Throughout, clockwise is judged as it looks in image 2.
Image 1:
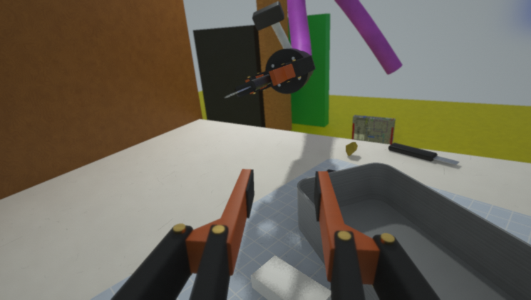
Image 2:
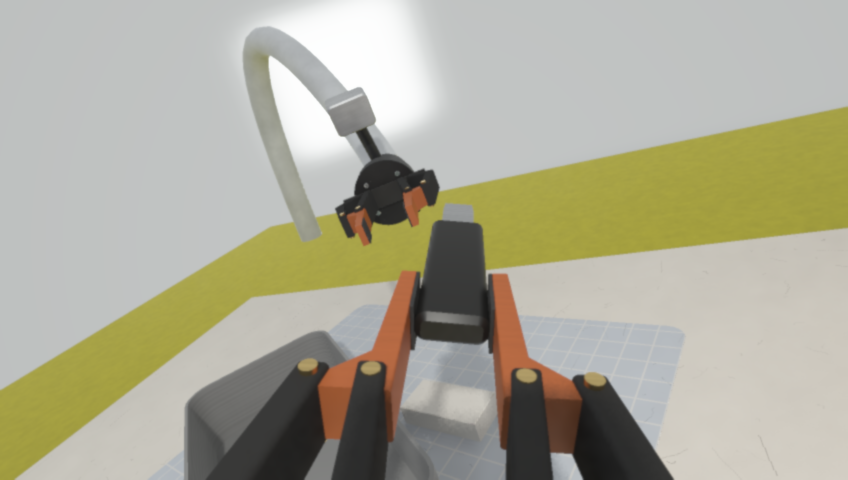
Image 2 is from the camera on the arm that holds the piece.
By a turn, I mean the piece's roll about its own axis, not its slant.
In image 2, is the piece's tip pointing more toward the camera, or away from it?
away

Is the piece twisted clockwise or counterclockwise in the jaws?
clockwise
